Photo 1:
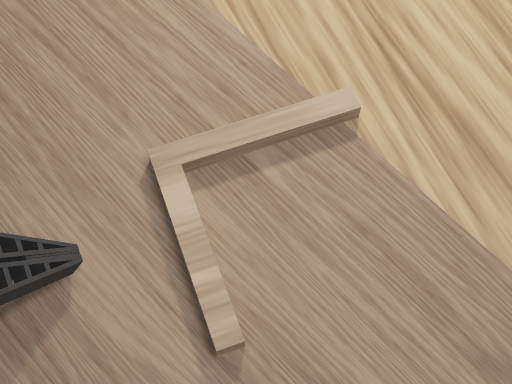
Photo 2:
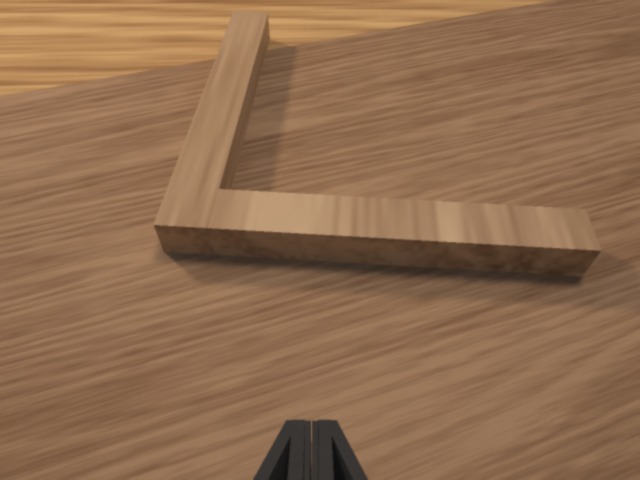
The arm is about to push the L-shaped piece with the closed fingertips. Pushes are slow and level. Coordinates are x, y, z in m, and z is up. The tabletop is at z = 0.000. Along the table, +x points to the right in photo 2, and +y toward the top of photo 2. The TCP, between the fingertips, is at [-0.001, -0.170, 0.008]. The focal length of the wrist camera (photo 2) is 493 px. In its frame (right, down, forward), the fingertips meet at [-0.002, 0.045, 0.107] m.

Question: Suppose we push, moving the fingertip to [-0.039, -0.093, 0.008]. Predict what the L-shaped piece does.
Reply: It slides, and turns clockwise by about 10° (seen from above).

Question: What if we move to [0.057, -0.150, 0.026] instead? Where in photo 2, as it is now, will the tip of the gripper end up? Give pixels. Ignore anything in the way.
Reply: [584, 326]
